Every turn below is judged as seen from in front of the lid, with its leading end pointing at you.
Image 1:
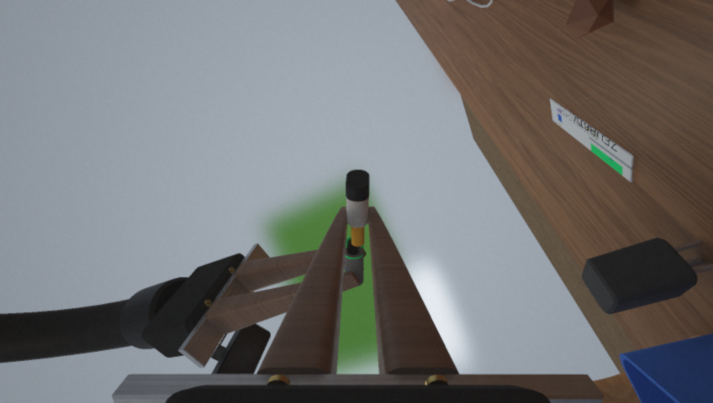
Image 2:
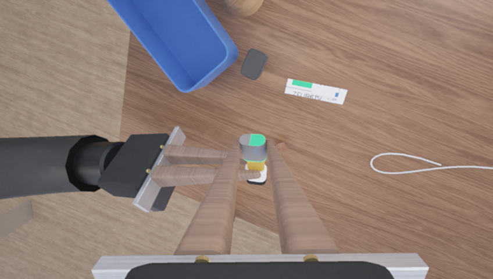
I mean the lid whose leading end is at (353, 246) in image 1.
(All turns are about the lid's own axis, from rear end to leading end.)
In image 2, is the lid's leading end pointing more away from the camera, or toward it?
away
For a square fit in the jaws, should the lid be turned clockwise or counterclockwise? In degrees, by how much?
clockwise, 10 degrees
